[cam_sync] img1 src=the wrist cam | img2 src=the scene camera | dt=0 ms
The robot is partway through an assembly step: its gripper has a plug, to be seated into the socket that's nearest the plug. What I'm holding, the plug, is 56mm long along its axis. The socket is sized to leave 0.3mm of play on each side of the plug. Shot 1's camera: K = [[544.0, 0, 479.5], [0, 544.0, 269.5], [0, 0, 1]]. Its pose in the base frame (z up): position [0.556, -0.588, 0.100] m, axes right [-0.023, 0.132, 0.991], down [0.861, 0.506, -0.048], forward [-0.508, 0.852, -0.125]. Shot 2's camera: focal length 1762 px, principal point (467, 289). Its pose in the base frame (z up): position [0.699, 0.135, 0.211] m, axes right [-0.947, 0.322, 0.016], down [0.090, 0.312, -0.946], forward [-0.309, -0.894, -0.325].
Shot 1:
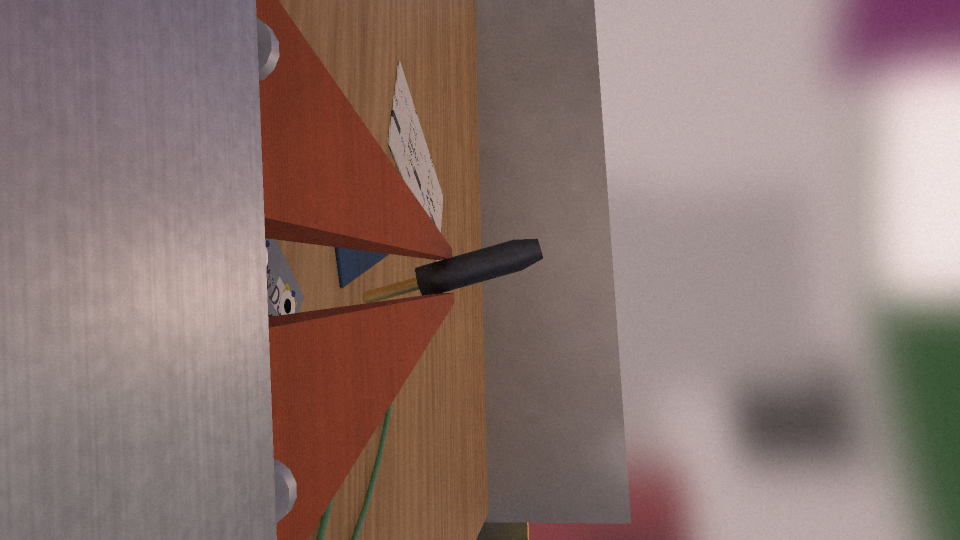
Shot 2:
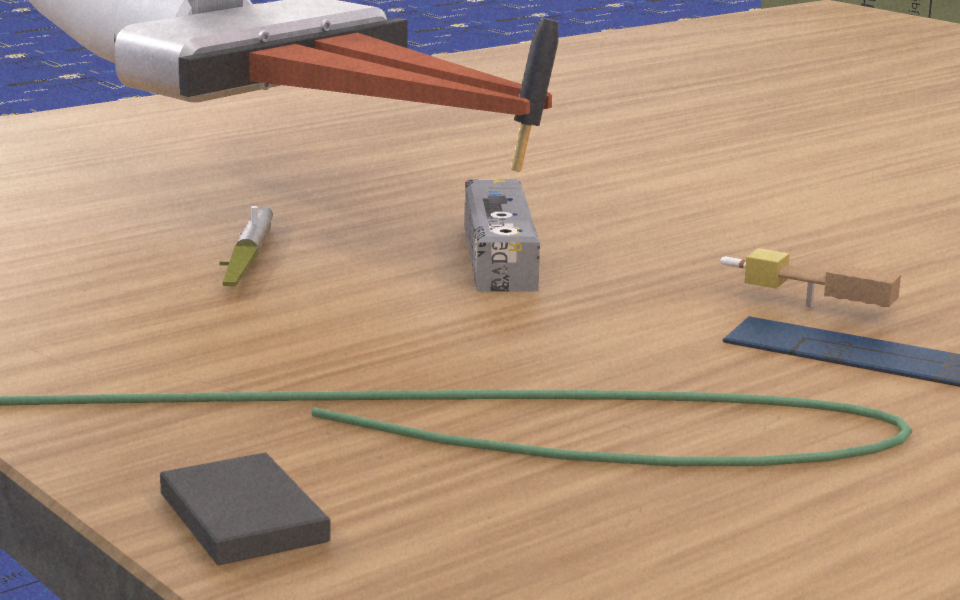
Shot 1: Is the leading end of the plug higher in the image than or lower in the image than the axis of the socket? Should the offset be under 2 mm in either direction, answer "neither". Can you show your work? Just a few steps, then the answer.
Tip at (364, 298), socket at (287, 306)
Gap along the axis ≈ 23.3 mm
Pushed straight in, it lands at (292, 301)
Its miss has a component of 4.2 px up in the image
Scale that way ≈ 3.24 px/mm
Offset = 4.2 / 3.24 = 1.3 mm
Answer: neither
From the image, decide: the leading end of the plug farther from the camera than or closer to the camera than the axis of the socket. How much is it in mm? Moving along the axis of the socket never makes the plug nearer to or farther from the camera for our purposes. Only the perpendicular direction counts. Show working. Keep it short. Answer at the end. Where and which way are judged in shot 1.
Shot 1: tip at (364, 298), socket at (287, 306)
Shot 2: tip at (515, 171), socket at (505, 231)
Let g be the gap along the axis, d the offset away from shot 1's camera, and s the offset downward in shot 1
s ≈ -1.3 mm
In shot 1 it looks 22.1 mm out along the axis: 0.89 g + 0.45 d = 22.1
In shot 2 it looks 3.1 mm across the axis (right is positive): 0.75 d - 0.66 s = 3.1
Solving: g = 23.3 mm, d = 3.0 mm
Answer: Farther, 3.0 mm
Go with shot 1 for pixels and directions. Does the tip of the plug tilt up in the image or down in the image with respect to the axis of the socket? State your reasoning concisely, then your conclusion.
Tip at (364, 298)
50 mm back along its center line: (521, 253)
If it were straight, that would be at (527, 291)
The difference has a component of 38.2 px up in the image
At about 3.35 px/mm, that's 38.2 / 3.35 = 11.4 mm
Its rear end leans asin(11.4 / 50) = 13° that way, so its tip points down in the image
Answer: Down
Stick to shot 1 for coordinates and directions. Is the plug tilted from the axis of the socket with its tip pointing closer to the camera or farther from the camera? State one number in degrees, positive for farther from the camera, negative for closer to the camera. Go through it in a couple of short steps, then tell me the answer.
If it were straight, the plug would be seen about 71° from end-on
It's seen about 75° from end-on
Its rear end leans 75 - 71 = 4° farther from the camera, so its tip points closer to the camera
Answer: -4
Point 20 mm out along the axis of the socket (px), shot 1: (350, 303)
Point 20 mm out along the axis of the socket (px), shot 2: (506, 178)
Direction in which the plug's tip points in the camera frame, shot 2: [-0.21, 0.96, 0.19]
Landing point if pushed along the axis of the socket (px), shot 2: (514, 232)
